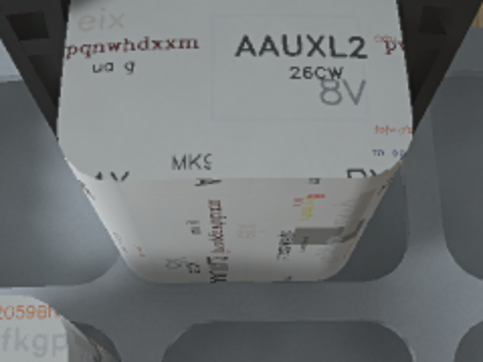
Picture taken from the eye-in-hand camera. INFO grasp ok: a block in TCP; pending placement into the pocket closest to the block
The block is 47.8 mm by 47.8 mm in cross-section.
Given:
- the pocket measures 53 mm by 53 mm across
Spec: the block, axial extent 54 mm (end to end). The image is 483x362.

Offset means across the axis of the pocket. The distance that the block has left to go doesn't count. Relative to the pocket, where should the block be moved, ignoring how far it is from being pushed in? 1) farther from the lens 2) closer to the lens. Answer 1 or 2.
1
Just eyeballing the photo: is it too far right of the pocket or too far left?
It's too far left.
